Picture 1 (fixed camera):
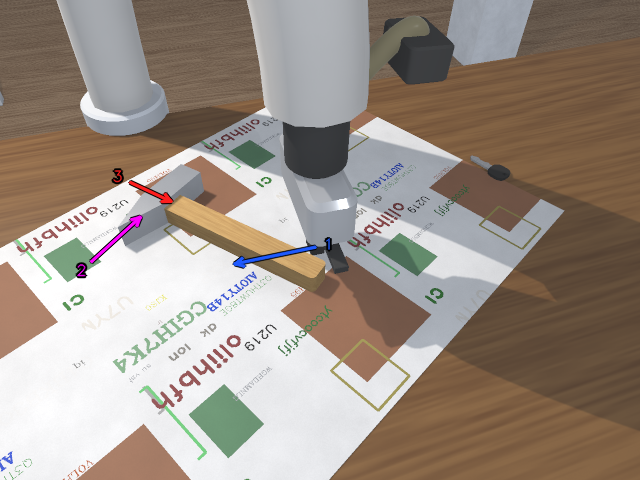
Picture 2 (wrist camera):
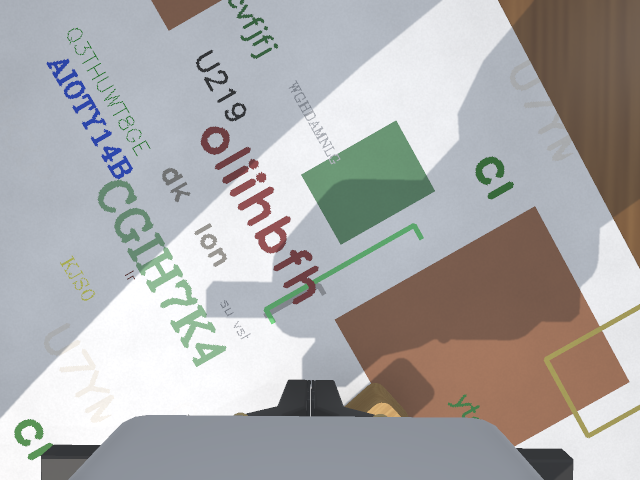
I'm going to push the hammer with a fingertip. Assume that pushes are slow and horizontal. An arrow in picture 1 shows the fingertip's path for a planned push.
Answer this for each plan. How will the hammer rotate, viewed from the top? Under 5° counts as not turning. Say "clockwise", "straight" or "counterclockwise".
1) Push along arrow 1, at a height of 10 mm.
clockwise
